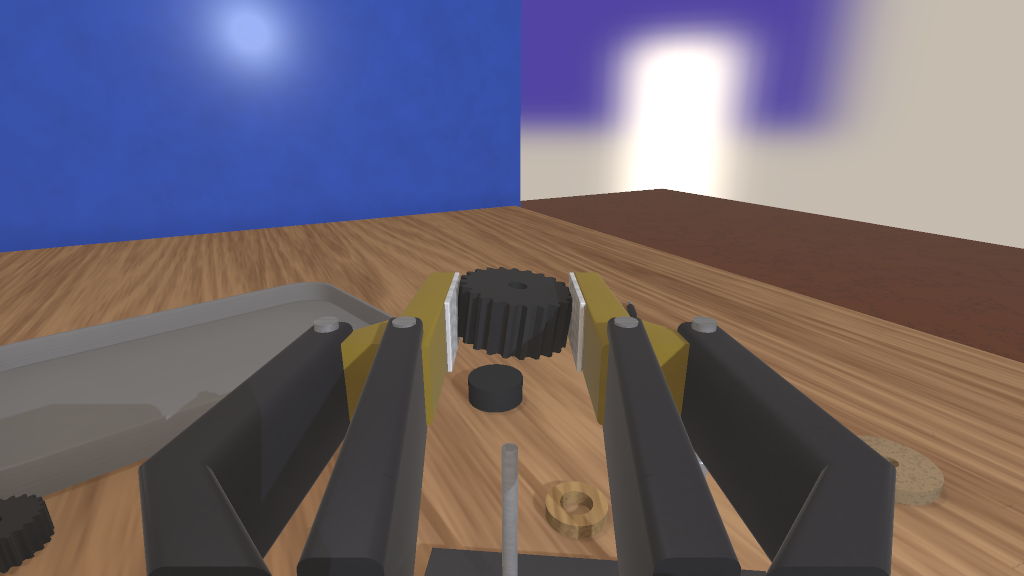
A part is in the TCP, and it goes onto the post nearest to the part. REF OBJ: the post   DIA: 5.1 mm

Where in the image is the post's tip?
[509, 447]

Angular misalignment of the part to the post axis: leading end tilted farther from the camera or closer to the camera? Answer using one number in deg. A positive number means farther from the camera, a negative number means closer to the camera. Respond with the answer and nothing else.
1

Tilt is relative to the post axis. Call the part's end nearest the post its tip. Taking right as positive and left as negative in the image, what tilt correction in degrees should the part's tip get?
8°

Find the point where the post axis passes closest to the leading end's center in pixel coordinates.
[509, 332]

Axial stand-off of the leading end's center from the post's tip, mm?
37.7 mm

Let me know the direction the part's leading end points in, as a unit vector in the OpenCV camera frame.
[-0.13, 0.94, 0.33]

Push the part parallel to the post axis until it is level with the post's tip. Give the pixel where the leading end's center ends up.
[511, 448]

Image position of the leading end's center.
[510, 333]
